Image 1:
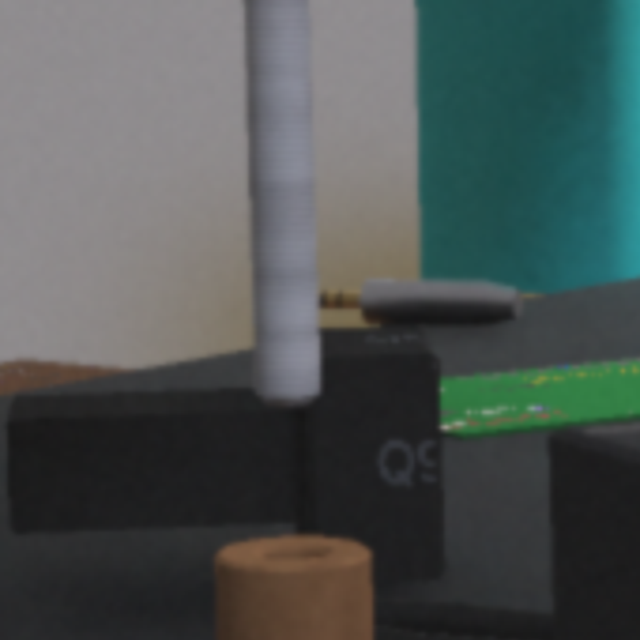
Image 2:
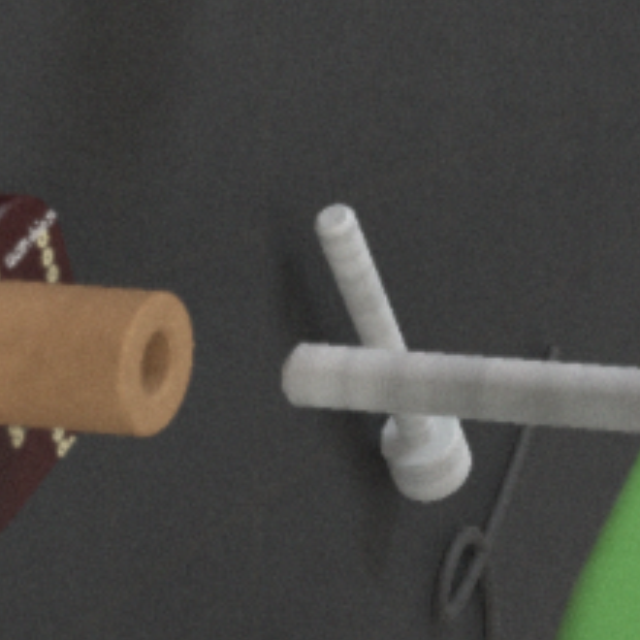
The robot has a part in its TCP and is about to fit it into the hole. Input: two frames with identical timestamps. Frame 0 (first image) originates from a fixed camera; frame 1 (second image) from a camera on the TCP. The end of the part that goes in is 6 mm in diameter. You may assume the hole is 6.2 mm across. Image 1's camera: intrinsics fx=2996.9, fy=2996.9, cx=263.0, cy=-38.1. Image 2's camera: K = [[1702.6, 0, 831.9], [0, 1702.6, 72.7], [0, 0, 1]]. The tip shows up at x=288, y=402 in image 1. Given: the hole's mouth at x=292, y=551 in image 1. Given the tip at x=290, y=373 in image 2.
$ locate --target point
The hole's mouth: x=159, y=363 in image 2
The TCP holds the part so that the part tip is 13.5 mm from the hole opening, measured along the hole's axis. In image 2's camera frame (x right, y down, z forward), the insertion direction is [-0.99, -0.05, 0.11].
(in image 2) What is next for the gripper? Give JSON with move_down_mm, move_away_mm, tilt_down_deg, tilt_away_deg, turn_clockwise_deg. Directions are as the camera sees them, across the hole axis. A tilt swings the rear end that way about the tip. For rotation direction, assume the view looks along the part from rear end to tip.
{"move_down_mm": 0.0, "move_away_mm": -0.1, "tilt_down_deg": 0, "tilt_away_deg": 0, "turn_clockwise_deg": 0}
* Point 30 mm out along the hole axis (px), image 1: x=283, y=220
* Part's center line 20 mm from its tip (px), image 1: x=281, y=181
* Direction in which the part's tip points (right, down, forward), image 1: [0.03, 1.00, 0.00]
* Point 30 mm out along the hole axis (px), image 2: x=453, y=386
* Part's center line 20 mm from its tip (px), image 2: x=488, y=388
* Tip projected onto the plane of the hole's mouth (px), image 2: x=160, y=363
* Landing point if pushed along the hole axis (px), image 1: x=292, y=551
